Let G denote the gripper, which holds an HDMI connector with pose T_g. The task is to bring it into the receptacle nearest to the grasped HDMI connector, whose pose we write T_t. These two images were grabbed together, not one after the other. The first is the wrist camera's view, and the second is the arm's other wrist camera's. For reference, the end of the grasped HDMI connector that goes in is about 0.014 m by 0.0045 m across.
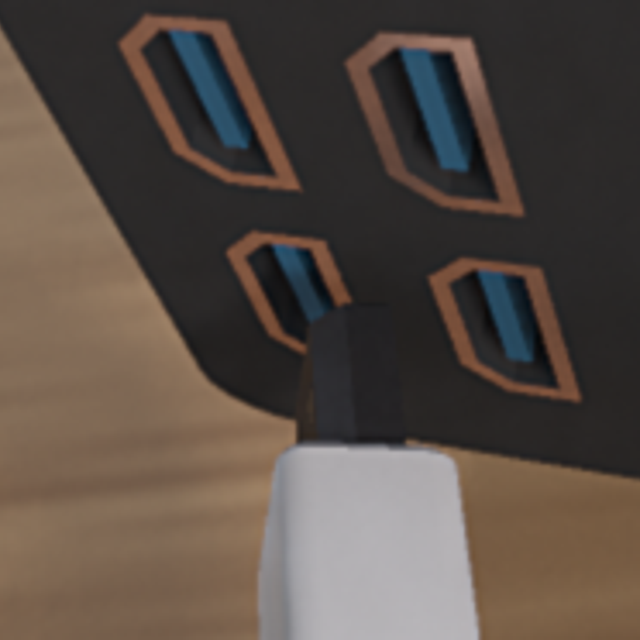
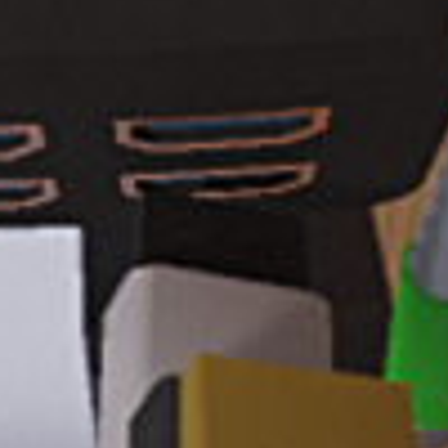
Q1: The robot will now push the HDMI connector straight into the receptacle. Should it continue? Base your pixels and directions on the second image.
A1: No. Tilt the HDMI connector's back end 4.0° right and 17.5° to the far side, pivoting on its tip. Roll it 18.3° counterclockwise, as seen from its back end. Move the HDMI connector 3.4 mm to the far side. Then push it straight in.
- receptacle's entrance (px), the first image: (300,300)
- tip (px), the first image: (339,367)
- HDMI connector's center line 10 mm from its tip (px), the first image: (353,534)
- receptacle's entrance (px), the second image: (217,183)
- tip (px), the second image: (217,215)
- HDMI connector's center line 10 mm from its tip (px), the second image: (216,318)
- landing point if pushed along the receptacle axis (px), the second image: (213,170)
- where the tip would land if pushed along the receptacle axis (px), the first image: (352,304)
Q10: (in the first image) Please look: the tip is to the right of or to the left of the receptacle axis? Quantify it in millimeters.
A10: 3.1 mm right
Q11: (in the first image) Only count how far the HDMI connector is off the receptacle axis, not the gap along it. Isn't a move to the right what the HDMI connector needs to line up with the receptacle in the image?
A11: No
